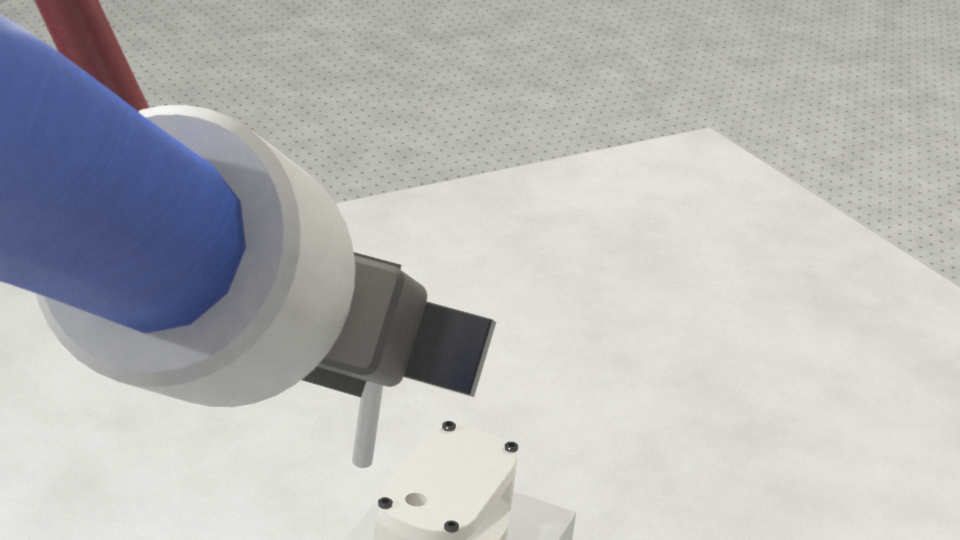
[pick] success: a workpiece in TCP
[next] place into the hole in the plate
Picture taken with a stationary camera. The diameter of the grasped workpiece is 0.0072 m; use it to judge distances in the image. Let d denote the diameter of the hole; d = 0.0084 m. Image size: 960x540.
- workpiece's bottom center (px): [361, 463]
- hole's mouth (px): [416, 499]
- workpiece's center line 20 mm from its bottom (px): [368, 416]
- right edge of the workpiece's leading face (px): [369, 464]
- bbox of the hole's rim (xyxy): [405, 492, 427, 506]
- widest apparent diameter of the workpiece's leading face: 16 px
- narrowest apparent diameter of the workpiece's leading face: 10 px
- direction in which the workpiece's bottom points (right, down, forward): [-0.14, 0.85, 0.51]
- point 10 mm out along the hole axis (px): [418, 478]
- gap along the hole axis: 39 mm
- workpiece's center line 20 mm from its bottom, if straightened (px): [365, 415]
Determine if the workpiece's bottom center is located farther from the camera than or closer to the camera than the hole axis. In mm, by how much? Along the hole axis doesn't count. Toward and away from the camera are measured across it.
32 mm closer
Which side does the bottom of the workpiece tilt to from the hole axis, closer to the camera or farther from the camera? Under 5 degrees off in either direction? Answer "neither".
neither
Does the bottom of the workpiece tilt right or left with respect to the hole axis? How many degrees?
3 degrees left
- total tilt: 3 degrees
